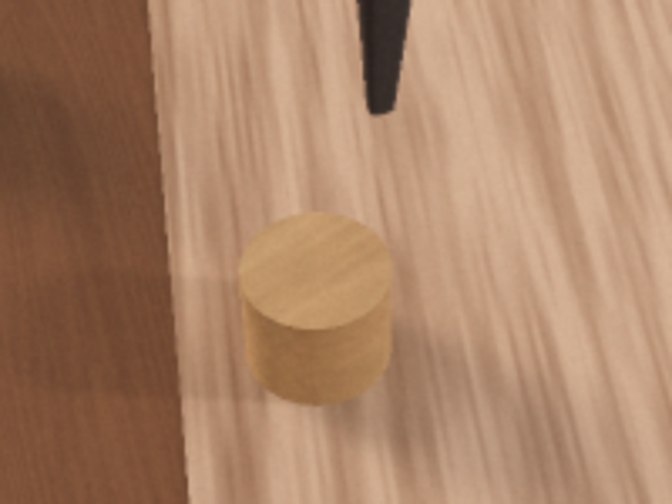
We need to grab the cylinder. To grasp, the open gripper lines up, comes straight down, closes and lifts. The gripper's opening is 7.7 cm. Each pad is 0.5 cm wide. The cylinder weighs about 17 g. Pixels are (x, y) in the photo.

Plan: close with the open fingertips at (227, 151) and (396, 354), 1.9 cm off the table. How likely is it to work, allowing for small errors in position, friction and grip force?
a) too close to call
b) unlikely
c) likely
a
